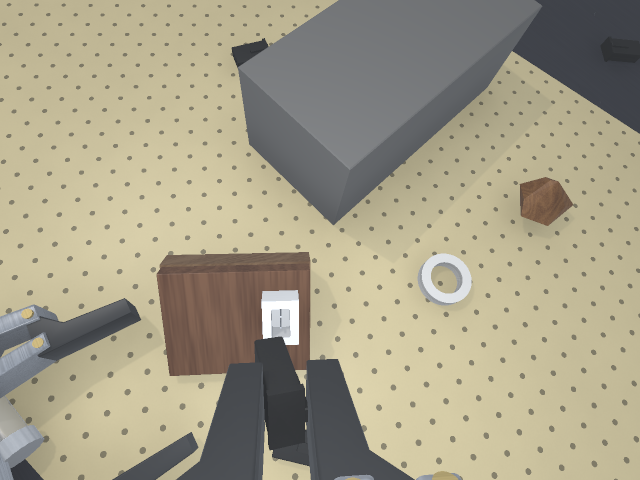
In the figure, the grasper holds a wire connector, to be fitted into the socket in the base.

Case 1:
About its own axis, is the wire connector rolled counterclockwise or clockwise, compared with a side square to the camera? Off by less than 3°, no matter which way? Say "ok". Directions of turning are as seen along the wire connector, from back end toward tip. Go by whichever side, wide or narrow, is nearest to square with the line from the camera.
Clockwise

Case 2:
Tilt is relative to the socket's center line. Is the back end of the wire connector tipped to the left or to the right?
right

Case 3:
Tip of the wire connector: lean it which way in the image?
Right

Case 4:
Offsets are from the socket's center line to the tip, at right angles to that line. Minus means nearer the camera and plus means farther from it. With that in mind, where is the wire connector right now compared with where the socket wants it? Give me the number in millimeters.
-25 mm

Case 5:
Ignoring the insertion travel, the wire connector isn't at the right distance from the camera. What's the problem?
It's too close to the camera.

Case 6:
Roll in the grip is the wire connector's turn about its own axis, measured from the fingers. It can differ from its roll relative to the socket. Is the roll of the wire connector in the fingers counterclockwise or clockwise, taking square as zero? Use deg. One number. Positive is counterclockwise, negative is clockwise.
0

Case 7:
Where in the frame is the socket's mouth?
[280, 323]

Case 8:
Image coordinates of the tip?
[269, 359]

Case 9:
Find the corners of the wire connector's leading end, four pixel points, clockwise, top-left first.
[253, 339], [282, 335], [283, 377], [255, 382]

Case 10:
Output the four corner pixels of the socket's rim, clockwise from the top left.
[270, 309], [289, 308], [290, 337], [271, 338]

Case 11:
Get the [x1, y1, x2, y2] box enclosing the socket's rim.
[270, 308, 290, 338]

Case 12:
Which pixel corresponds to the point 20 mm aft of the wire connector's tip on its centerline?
[283, 406]

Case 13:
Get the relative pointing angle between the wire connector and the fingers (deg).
11°

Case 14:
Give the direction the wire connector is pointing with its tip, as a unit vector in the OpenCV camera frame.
[-0.28, -0.33, 0.90]

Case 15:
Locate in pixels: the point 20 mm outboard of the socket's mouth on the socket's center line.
[280, 348]

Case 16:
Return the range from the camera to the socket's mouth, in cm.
19.2 cm

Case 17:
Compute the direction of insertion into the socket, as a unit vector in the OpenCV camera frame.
[-0.09, -0.32, 0.94]

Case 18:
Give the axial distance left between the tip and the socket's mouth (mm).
64 mm

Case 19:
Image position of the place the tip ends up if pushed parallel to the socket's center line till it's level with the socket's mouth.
[272, 273]

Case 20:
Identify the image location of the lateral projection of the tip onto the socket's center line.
[281, 427]

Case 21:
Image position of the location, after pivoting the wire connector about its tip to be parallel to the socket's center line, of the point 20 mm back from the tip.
[267, 407]

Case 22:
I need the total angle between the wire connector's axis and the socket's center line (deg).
11°
